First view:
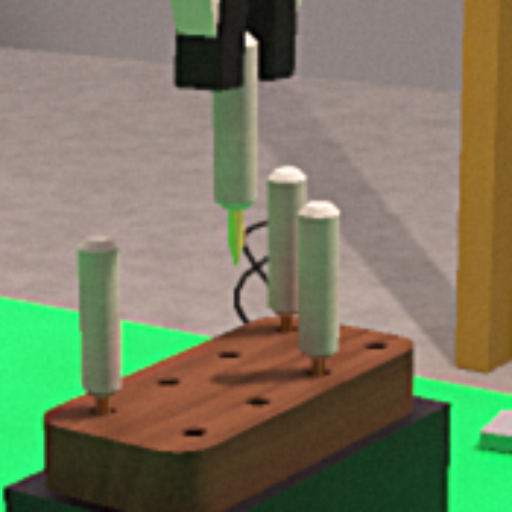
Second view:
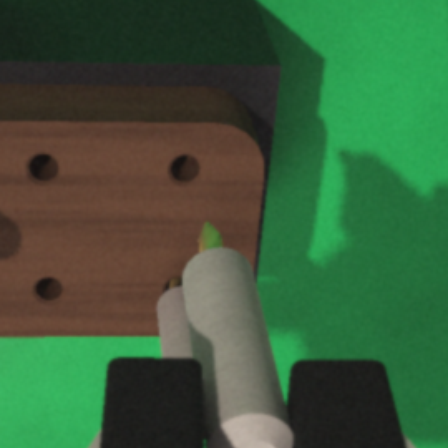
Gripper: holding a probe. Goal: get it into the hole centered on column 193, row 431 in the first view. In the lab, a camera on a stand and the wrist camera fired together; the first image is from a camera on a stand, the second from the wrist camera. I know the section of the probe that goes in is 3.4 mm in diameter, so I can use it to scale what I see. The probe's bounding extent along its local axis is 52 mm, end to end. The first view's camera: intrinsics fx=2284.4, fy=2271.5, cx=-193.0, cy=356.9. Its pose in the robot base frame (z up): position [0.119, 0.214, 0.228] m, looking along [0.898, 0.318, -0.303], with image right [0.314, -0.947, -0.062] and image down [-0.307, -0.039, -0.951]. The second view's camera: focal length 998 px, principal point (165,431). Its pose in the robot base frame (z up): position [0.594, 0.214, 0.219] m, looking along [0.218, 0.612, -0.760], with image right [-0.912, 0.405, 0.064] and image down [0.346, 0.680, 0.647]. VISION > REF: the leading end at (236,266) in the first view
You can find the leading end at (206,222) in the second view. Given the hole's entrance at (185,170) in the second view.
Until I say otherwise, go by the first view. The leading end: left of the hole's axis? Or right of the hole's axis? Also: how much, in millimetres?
9.9 mm right

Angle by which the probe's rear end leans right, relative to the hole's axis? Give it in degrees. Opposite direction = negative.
-0.1

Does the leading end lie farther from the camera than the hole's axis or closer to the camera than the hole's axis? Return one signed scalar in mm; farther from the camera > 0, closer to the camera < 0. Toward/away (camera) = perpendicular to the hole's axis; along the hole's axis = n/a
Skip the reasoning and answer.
-6.0

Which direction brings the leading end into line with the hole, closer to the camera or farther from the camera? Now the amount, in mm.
6.0 mm farther

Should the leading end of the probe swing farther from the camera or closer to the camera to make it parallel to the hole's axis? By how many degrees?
0.1° farther

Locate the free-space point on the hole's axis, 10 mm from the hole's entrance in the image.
(192,390)

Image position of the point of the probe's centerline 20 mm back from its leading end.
(235,178)

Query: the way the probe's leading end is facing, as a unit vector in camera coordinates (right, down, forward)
[0.06, 0.95, 0.30]

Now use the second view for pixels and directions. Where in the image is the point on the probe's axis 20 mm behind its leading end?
(221,297)

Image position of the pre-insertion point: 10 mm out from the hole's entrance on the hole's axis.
(190,195)

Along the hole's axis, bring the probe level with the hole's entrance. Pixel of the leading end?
(184,109)

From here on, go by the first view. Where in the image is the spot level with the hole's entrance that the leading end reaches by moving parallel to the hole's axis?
(237,440)
